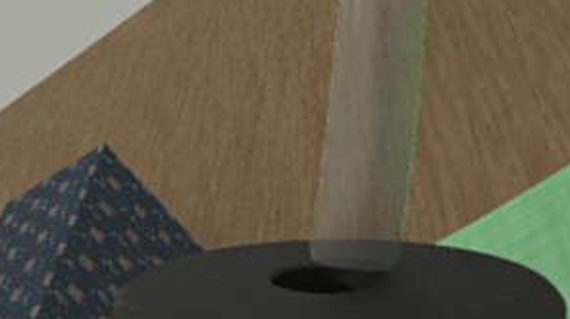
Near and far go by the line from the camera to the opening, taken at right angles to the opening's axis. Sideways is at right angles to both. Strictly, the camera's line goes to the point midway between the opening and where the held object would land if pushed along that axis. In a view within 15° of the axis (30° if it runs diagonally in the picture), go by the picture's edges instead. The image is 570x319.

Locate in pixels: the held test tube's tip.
(352, 263)
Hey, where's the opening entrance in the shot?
(323, 277)
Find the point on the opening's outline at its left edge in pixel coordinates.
(271, 276)
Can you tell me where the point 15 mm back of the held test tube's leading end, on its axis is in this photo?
(374, 100)
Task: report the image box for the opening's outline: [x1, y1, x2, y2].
[271, 263, 375, 292]
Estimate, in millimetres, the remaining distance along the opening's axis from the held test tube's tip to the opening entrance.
1.1 mm
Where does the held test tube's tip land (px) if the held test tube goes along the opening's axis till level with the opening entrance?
(352, 274)
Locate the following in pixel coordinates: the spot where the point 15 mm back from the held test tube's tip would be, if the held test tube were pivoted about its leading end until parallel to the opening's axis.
(356, 100)
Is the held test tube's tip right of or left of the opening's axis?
right
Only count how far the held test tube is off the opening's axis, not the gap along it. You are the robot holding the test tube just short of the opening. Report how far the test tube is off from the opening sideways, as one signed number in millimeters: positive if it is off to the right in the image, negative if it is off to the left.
+2.6 mm
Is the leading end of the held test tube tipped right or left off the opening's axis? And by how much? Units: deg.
6° left
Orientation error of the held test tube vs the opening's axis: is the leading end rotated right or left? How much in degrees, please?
6° left
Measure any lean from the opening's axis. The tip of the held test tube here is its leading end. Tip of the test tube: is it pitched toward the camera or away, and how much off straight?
Toward, 7°
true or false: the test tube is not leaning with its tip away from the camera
true
